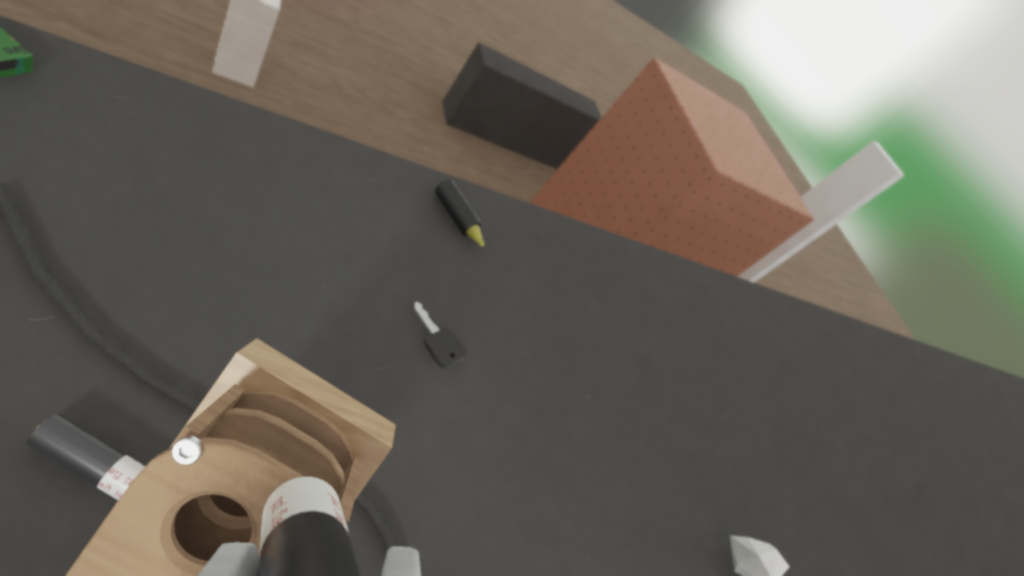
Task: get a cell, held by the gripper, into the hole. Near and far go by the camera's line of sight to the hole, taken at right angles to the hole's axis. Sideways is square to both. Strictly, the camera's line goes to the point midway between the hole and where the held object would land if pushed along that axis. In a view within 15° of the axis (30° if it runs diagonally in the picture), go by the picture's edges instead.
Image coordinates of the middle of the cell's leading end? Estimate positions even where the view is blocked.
(302,513)
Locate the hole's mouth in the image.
(209,534)
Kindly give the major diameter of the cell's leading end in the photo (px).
81 px
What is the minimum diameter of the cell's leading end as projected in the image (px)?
69 px
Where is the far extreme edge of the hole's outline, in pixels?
(190,566)
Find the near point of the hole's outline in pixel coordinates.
(227,501)
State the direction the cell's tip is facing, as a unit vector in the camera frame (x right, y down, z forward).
[-0.37, 0.01, 0.93]
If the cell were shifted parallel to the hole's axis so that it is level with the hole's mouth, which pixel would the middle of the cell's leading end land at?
(310,493)
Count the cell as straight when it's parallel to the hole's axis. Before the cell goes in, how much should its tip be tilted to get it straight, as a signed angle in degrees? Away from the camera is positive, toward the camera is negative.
-13.6°
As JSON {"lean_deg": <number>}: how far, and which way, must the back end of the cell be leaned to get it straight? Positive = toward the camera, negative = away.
{"lean_deg": -13.6}
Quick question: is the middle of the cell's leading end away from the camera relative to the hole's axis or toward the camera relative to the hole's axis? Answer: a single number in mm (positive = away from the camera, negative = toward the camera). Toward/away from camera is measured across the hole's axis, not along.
-16.8
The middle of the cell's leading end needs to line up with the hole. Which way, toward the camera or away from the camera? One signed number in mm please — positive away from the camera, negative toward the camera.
16.8
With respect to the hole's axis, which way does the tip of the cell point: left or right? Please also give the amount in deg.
Left, 8.1°
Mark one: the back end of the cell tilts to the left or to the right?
right
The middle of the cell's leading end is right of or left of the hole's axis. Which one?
Right
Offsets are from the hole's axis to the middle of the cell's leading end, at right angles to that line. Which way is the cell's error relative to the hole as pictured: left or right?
Right
